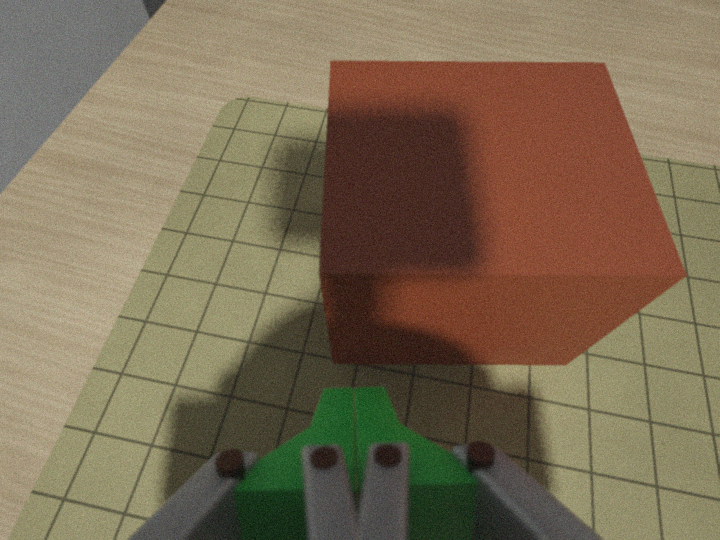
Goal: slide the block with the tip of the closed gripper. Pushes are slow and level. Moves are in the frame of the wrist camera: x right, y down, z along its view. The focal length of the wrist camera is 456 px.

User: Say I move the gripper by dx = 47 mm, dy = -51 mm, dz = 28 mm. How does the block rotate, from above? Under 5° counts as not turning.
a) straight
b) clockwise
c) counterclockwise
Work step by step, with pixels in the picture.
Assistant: The push goes from (355, 432) to (524, 213).
In the picture, it goes mostly up.
The center of mass is at (457, 225). Projected to the push's height, it's at (462, 212).
The push's line passes right of the center of mass.
Pushing up, right of the center of mass, turns it counterclockwise.
Answer: c

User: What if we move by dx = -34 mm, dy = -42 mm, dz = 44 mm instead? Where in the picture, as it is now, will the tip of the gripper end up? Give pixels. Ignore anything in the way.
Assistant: (248, 249)

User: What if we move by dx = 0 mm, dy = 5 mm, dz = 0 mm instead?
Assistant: (355, 454)

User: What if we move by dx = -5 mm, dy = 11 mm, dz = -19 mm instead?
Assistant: (323, 529)

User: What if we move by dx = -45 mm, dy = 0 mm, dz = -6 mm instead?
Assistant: (131, 443)

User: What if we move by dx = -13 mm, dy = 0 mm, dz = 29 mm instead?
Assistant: (308, 395)

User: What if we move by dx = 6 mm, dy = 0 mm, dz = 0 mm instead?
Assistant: (383, 432)

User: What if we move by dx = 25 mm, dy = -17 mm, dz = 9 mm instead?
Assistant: (460, 348)
